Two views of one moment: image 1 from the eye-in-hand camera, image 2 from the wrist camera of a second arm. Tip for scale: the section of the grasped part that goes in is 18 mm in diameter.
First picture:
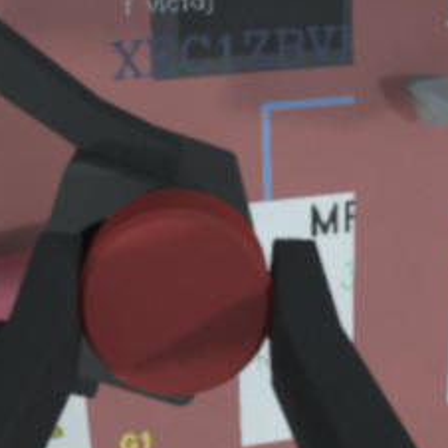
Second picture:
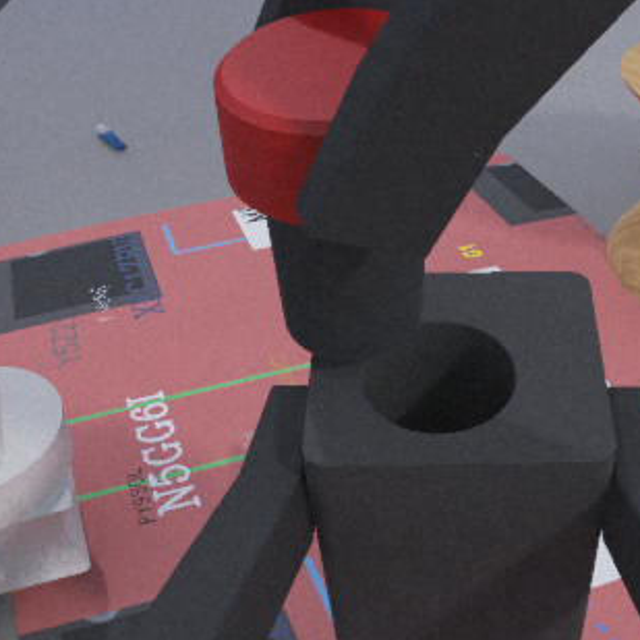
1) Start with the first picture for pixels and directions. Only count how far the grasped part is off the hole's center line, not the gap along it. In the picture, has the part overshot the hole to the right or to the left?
It has overshot to the right.
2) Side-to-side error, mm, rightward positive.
8.7 mm
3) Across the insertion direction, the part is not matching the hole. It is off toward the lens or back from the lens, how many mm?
Toward the lens, 8.7 mm.
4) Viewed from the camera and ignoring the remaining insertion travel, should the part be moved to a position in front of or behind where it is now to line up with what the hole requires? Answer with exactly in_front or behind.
behind
